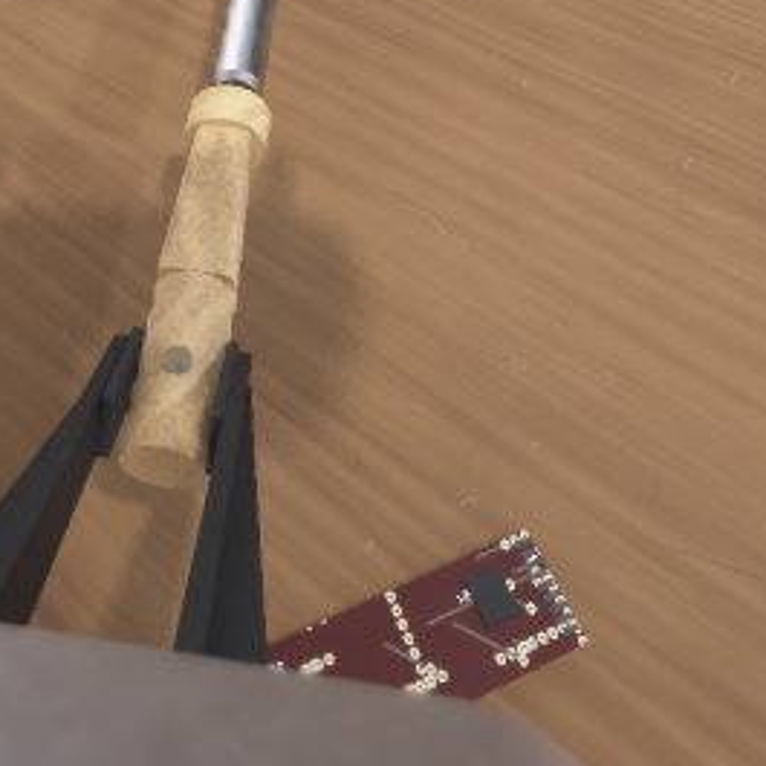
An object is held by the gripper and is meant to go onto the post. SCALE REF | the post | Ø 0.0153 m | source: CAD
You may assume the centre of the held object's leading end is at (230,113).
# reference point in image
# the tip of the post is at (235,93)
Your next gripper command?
It's lined up and straight, so guide it straight on.
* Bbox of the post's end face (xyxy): [215, 79, 255, 107]
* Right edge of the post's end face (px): (255,97)
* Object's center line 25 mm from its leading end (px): (216,187)
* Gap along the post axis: 7.8 mm
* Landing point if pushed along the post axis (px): (234,93)
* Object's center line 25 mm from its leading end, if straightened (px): (216,188)
